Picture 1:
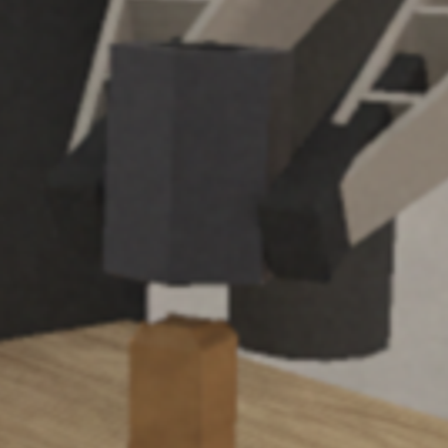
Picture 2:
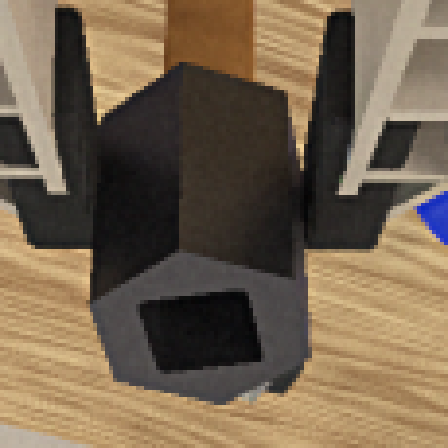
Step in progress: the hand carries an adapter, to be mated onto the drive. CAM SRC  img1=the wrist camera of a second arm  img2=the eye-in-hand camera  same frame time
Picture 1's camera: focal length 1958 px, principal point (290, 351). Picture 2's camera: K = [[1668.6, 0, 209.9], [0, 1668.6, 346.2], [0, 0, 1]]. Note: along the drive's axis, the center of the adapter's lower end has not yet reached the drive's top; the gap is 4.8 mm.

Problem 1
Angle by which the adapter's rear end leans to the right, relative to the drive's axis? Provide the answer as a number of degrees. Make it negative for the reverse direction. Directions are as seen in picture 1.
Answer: 1.3
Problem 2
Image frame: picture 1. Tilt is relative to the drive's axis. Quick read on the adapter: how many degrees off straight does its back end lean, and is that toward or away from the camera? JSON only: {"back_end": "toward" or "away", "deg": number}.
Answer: {"back_end": "away", "deg": 2.0}
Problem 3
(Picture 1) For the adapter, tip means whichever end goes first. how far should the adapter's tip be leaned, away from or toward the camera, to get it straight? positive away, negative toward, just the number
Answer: +2.0°
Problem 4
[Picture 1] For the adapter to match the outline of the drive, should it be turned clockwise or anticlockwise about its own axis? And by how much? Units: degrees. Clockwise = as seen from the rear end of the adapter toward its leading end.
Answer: 10.8 degrees clockwise
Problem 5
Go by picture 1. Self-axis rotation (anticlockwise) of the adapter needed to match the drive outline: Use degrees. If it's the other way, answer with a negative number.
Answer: -10.8
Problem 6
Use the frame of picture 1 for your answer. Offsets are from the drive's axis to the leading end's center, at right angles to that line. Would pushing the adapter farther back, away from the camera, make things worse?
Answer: Yes
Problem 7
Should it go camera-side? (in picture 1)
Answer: Yes.
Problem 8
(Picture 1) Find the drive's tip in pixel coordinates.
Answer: (184, 321)
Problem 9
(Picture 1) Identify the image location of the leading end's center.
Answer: (195, 272)
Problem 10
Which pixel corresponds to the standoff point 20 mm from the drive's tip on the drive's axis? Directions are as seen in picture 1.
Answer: (186, 143)
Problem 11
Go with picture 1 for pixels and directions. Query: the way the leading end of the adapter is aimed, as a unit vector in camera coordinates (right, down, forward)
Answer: [-0.05, 0.98, 0.21]
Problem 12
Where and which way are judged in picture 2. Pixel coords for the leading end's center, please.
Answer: (202, 141)
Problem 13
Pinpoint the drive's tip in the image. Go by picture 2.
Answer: (208, 135)
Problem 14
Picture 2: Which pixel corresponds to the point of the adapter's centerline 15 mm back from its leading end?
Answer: (202, 249)
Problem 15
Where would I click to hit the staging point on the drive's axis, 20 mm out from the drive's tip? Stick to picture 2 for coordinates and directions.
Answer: (207, 282)
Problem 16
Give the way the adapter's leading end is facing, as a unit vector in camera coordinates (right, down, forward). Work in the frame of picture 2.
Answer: [0.00, -0.75, 0.66]
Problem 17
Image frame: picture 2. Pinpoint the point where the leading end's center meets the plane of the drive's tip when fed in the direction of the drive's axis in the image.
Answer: (202, 108)
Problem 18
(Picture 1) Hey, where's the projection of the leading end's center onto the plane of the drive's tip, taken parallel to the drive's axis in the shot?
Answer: (194, 313)
